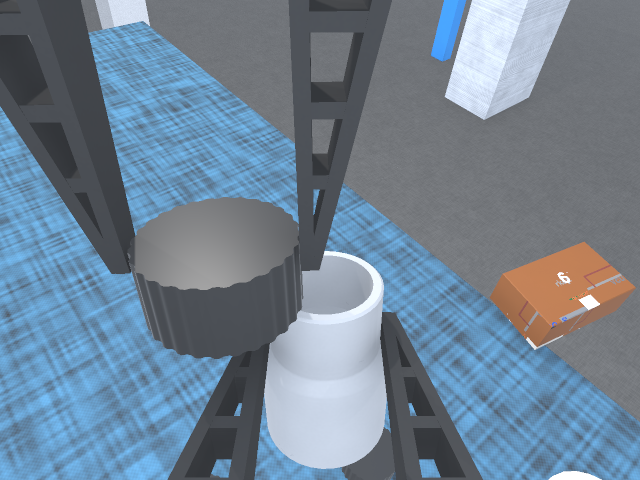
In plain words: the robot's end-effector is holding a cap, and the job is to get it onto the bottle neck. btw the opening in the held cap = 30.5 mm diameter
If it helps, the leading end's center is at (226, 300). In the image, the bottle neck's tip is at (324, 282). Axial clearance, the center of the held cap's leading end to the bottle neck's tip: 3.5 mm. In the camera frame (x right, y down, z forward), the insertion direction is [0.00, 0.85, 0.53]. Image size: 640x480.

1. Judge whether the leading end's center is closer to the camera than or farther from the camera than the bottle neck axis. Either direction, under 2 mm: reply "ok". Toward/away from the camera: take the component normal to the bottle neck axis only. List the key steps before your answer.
Leading end at (226, 300), bottle neck at (324, 282)
Gap along the axis ≈ 3.5 mm
Pushed straight on, it lands at (228, 312)
Its miss has a component of 21.7 px closer to the camera
Scale that way ≈ 2.6 px/mm
Offset = 21.7 / 2.6 = 8.3 mm
Answer: closer

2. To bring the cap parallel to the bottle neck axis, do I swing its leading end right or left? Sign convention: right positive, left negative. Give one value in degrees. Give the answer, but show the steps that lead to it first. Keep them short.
Leading end at (226, 300)
10 mm back along its center line: (220, 265)
If it were straight, that would be at (221, 265)
The difference has a component of 0.4 px left
At about 4.68 px/mm, that's 0.4 / 4.68 = 0.1 mm
Its rear end leans asin(0.1 / 10) = 1° that way, so its leading end points right
Answer: -1

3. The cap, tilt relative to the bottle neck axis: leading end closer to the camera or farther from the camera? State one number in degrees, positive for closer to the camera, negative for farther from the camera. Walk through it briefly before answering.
Leading end at (226, 300)
10 mm back along its center line: (220, 265)
If it were straight, that would be at (221, 265)
The difference has a component of 0.4 px closer to the camera
At about 2.65 px/mm, that's 0.4 / 2.65 = 0.2 mm
Its rear end leans asin(0.2 / 10) = 1° that way, so its leading end points farther from the camera
Answer: -1
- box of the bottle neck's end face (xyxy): [268, 251, 381, 320]
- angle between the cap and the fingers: 1°
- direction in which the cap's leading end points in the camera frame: [0.01, 0.84, 0.54]
